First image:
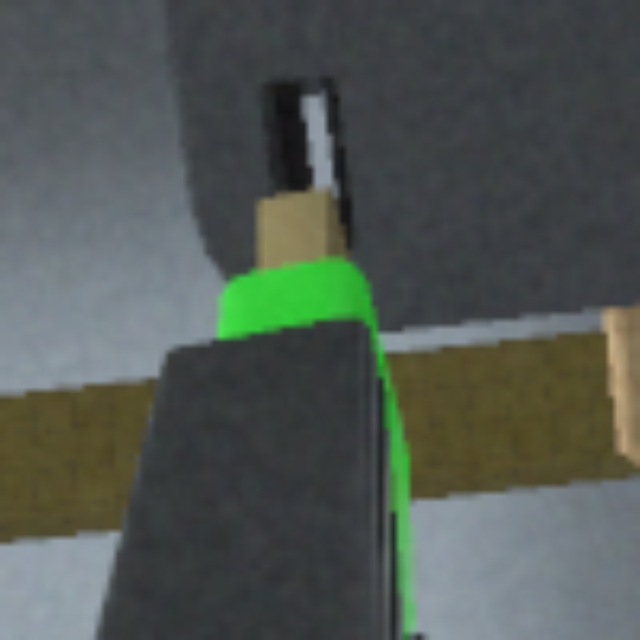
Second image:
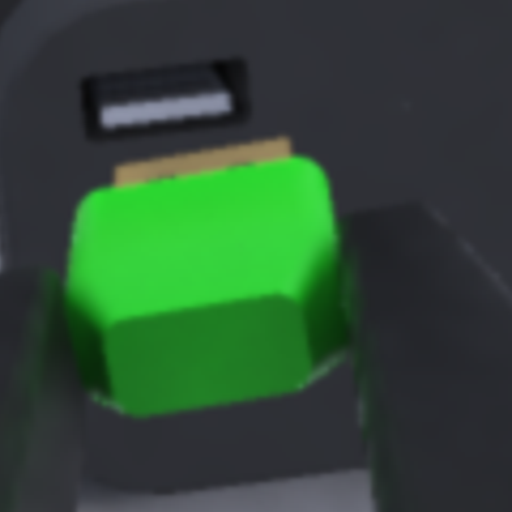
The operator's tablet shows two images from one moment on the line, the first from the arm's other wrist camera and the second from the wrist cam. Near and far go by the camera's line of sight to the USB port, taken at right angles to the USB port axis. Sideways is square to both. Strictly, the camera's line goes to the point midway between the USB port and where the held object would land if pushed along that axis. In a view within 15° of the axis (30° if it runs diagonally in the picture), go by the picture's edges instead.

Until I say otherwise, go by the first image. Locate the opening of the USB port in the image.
(308, 168)
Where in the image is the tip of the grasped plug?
(316, 274)
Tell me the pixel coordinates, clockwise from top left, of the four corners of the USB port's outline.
(257, 82), (334, 74), (357, 250), (282, 259)
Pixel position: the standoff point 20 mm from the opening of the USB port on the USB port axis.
(299, 279)
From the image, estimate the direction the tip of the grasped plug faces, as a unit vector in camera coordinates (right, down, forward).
[0.00, -0.59, 0.81]
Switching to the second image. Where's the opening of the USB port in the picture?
(166, 100)
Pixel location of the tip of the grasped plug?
(207, 182)
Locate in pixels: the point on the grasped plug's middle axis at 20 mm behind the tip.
(207, 274)
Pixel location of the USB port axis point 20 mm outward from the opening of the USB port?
(205, 169)
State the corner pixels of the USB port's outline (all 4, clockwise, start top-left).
(78, 76), (247, 56), (252, 123), (85, 144)
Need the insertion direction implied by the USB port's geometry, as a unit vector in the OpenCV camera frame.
[-0.12, -0.32, 0.94]
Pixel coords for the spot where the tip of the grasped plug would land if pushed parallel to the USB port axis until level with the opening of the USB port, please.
(168, 113)
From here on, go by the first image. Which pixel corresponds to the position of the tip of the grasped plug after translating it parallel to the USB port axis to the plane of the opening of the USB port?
(323, 165)
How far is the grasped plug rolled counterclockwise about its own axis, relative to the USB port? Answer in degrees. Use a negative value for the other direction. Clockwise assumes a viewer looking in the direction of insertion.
+5
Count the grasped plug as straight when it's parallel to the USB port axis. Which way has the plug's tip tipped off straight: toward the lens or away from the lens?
Toward the lens, by 8°.
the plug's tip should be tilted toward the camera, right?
no
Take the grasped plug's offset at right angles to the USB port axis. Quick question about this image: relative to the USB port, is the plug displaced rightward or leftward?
It's displaced rightward.
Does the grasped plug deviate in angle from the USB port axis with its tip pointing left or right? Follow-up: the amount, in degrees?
2° left
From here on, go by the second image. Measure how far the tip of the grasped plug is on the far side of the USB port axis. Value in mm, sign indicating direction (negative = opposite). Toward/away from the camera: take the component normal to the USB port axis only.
+1.0
